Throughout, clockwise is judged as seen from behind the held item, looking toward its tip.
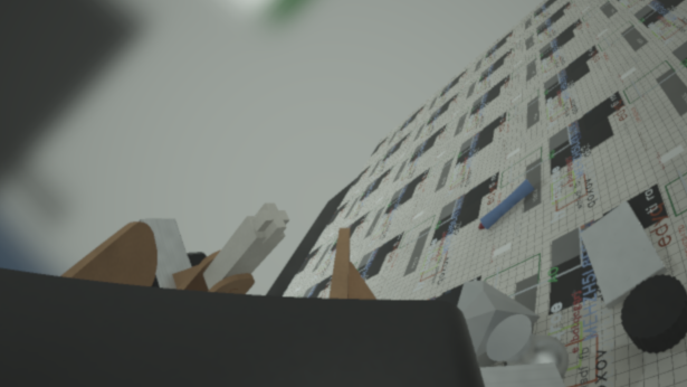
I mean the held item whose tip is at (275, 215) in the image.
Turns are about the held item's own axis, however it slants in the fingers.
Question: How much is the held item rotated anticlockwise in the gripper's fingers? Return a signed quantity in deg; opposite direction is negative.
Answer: 0.8
